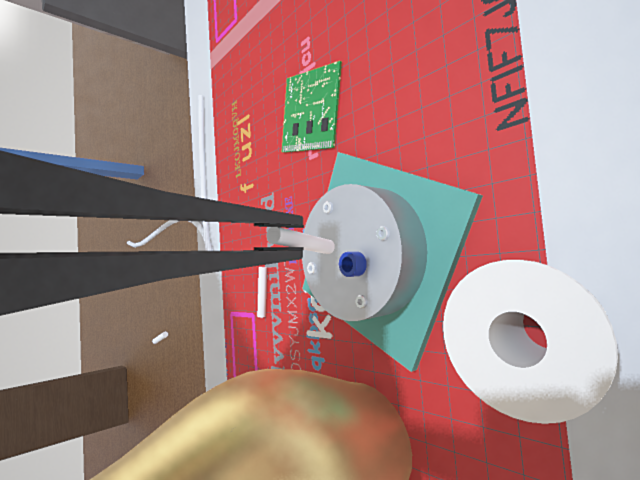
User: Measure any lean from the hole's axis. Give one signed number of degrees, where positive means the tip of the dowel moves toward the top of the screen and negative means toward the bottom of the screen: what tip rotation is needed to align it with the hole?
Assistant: 6

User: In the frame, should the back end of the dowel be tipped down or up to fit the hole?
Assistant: down

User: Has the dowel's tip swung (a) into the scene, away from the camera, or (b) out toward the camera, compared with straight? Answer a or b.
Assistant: a

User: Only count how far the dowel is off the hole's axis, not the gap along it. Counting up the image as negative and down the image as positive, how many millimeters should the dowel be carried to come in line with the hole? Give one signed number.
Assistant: +7.8 mm

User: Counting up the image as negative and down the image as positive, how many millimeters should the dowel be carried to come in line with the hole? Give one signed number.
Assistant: +7.8 mm

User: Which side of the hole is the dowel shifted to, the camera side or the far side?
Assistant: The camera side, 7.1 mm.

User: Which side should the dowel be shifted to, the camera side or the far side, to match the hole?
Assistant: The far side, 7.1 mm.
